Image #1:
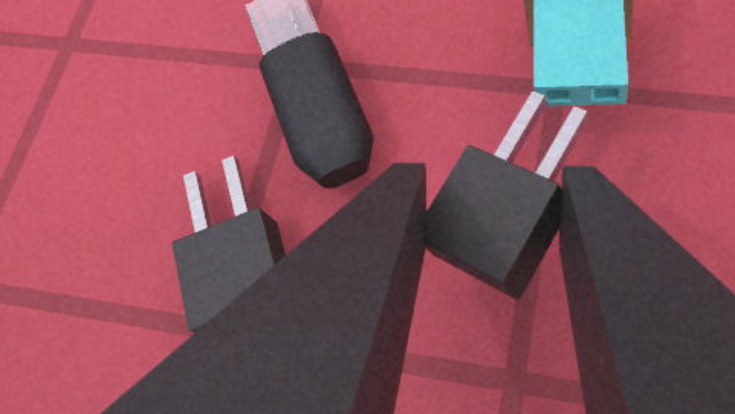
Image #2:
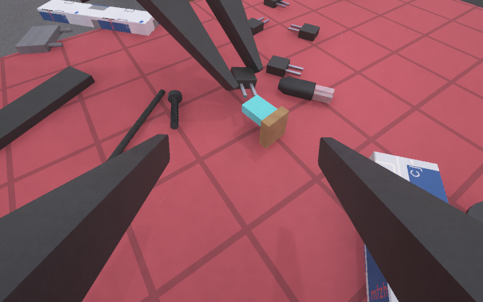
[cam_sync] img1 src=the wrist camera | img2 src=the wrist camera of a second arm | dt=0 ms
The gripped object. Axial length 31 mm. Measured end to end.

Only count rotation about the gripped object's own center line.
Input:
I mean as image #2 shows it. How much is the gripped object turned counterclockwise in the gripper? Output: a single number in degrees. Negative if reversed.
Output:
-20

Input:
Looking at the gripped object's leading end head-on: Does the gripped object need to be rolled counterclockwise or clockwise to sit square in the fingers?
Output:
Counterclockwise

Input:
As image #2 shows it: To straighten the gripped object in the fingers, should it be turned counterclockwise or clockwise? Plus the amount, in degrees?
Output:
Counterclockwise, 20 degrees

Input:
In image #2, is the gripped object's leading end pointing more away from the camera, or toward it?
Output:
Toward
